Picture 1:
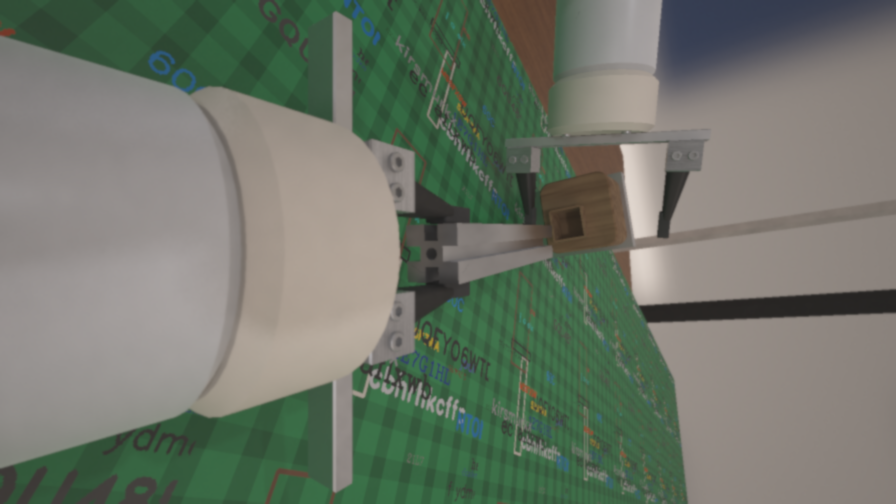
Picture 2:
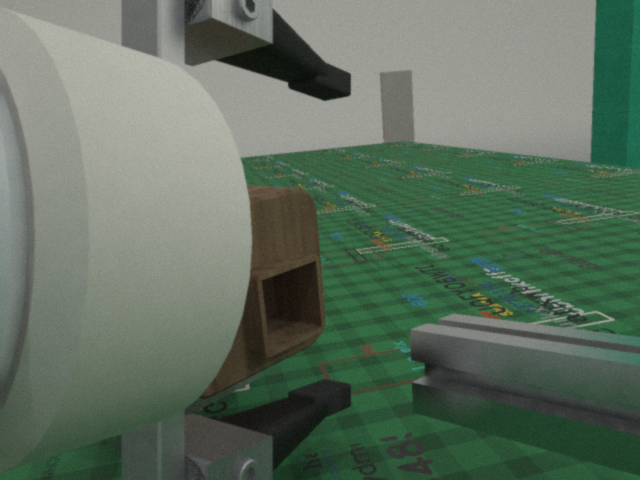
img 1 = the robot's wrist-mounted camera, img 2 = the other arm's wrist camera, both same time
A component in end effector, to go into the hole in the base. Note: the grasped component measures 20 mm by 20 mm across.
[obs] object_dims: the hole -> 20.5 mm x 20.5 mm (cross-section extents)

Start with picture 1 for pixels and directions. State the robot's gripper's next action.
Tilt the component's tail end 5° to the far side, pivoting on its tip. Roll it 8° counterclockwise, as seen from its tail end. Shift the component 12.2 mm toward the top of the picture and 8.3 mm to the near side. Then push it straight in.

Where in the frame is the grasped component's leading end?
(536, 241)

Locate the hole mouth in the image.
(567, 224)

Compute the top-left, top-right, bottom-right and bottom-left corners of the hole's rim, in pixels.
(550, 212), (579, 206), (584, 235), (555, 240)

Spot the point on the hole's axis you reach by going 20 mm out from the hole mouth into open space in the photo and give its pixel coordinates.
(558, 223)

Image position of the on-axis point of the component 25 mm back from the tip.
(524, 243)

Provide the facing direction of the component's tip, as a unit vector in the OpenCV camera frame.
[0.47, -0.05, 0.88]

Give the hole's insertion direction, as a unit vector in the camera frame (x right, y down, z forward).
[0.54, -0.04, 0.84]

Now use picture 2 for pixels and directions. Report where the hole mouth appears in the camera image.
(293, 305)

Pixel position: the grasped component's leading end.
(434, 360)

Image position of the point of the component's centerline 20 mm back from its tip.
(512, 376)

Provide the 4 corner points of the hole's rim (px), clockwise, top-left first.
(261, 280), (316, 260), (321, 326), (269, 352)

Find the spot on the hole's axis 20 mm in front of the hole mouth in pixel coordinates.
(347, 319)

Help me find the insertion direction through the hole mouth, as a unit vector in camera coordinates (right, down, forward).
[-0.72, -0.11, 0.69]

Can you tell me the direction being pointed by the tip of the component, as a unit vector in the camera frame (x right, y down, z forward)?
[-0.73, -0.02, 0.68]

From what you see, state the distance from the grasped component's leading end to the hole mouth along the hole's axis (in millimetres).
38.5 mm

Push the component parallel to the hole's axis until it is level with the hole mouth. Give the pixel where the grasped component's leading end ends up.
(322, 327)

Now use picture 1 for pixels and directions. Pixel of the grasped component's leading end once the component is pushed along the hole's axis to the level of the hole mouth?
(555, 240)
